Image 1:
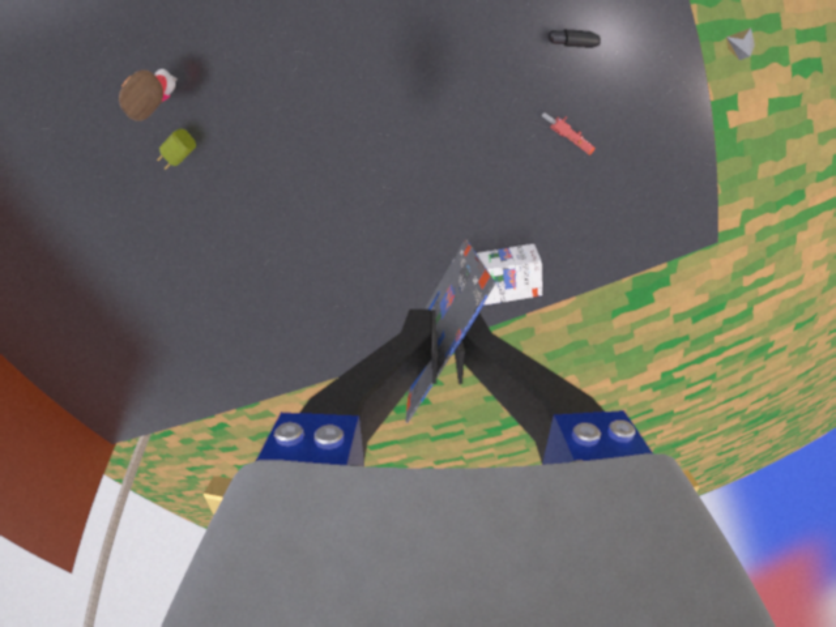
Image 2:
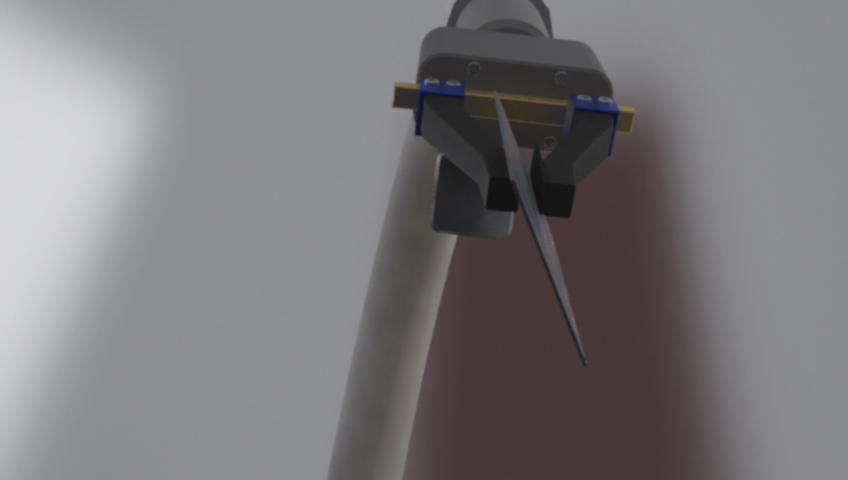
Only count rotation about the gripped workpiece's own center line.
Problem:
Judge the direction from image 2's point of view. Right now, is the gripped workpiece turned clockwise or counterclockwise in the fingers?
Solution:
Counterclockwise
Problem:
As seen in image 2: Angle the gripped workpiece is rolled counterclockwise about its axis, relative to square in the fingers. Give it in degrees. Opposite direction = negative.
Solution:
28
